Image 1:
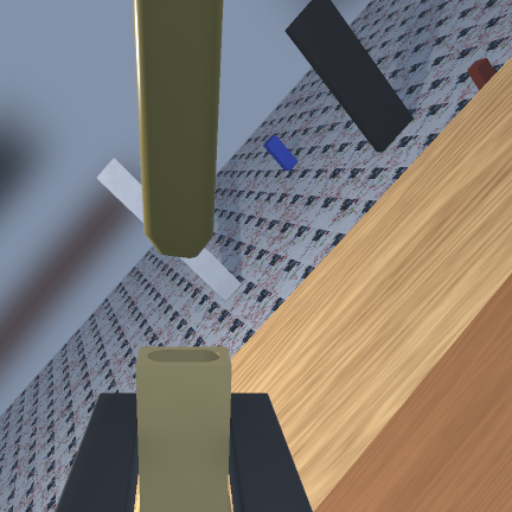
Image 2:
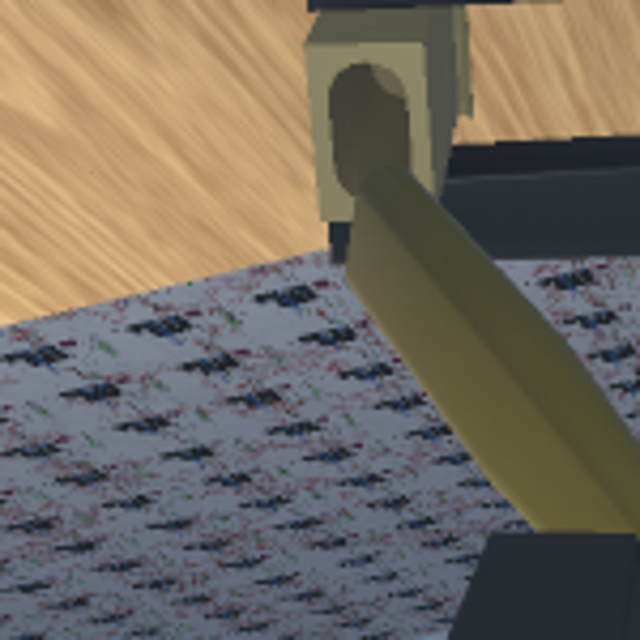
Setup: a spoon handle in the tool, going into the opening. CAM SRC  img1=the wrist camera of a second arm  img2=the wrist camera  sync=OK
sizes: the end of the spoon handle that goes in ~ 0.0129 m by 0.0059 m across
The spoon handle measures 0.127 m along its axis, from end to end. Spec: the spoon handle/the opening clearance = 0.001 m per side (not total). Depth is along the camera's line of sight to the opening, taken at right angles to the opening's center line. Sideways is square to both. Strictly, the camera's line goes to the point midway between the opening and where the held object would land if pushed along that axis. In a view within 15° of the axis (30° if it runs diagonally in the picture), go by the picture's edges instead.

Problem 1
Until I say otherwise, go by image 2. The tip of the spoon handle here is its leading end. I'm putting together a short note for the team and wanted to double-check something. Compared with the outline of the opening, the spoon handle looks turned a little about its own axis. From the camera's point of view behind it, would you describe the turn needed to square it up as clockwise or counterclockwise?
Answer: Counterclockwise
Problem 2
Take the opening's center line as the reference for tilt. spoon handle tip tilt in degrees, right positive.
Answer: -20
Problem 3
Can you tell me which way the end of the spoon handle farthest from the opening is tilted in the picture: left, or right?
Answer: Right
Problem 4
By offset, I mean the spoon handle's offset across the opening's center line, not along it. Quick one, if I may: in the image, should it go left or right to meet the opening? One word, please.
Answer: left
